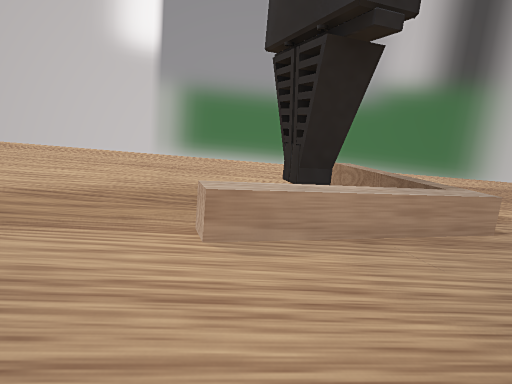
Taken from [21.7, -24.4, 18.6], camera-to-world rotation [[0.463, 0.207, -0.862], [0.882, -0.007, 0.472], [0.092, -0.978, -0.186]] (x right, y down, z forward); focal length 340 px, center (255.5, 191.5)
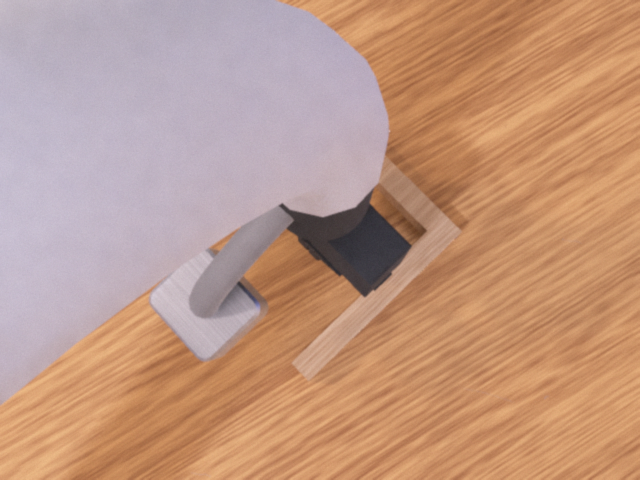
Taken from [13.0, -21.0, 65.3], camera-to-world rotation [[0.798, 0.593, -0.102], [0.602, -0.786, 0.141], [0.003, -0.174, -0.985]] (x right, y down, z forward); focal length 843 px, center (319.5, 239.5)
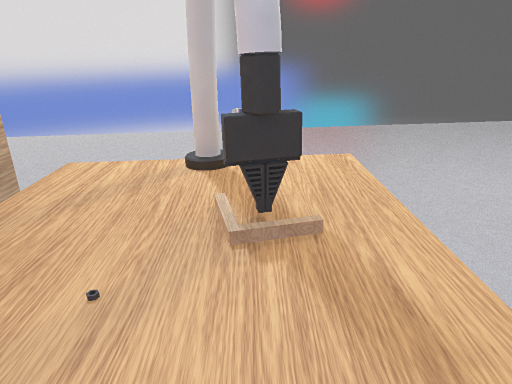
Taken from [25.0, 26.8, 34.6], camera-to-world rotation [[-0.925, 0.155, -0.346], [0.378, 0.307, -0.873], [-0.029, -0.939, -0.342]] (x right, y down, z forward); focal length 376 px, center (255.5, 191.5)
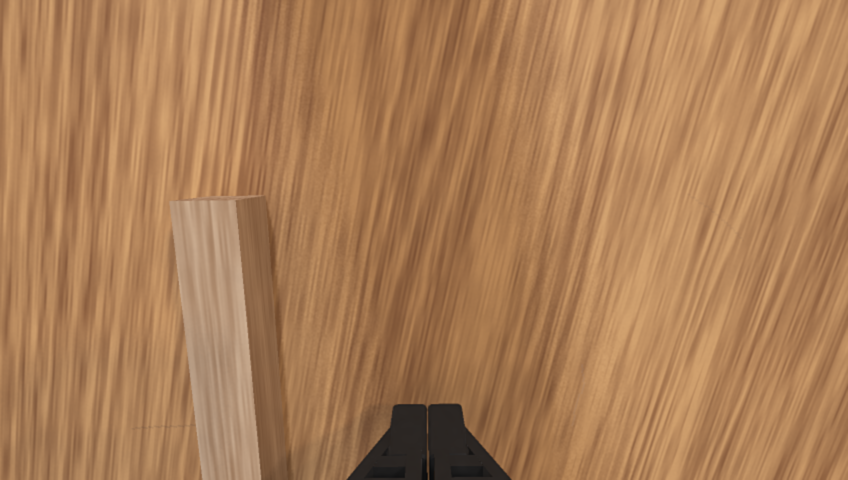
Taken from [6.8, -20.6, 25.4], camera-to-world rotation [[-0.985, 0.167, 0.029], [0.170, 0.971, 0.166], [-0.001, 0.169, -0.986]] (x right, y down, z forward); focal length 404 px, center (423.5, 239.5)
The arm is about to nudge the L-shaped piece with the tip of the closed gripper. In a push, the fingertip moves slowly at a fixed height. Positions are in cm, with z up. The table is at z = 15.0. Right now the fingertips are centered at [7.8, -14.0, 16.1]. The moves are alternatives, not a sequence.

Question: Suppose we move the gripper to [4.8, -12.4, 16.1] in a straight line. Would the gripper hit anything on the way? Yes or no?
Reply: No

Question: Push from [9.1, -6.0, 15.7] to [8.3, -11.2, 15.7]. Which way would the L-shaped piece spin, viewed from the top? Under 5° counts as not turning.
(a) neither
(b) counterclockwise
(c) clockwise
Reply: b

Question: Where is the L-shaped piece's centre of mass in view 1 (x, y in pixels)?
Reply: [375, 198]

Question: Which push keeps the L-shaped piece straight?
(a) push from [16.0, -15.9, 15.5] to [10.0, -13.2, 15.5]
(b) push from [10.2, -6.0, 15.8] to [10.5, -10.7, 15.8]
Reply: (b)

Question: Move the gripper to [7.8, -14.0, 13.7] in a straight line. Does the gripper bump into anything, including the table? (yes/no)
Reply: yes

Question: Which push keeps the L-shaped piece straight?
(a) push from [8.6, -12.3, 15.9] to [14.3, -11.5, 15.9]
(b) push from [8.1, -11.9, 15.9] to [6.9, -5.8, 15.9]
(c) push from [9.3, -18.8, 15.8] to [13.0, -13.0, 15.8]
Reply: (a)

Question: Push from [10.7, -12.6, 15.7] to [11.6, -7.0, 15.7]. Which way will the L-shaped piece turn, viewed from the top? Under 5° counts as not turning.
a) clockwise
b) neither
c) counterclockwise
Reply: b

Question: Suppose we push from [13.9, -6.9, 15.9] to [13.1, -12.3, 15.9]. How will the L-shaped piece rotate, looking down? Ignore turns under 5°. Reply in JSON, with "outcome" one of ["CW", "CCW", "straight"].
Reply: {"outcome": "CW"}

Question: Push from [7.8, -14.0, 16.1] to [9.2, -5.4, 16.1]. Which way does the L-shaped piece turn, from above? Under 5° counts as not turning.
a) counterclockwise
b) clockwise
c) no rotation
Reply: b

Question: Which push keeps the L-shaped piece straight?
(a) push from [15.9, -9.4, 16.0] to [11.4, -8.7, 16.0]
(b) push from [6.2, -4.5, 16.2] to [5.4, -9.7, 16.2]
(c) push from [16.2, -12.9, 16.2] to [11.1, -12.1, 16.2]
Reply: (c)

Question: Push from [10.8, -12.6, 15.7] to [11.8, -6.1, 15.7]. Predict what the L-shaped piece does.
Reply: It slides along with almost no turn.

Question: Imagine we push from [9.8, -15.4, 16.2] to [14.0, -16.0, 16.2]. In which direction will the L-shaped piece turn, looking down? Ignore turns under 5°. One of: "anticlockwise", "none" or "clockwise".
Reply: anticlockwise

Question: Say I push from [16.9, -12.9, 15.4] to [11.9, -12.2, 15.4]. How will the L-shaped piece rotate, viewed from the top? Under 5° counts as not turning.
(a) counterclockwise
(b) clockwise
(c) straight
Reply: c

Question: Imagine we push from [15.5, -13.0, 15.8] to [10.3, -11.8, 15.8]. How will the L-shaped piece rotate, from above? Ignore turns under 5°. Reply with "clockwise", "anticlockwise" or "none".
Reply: none
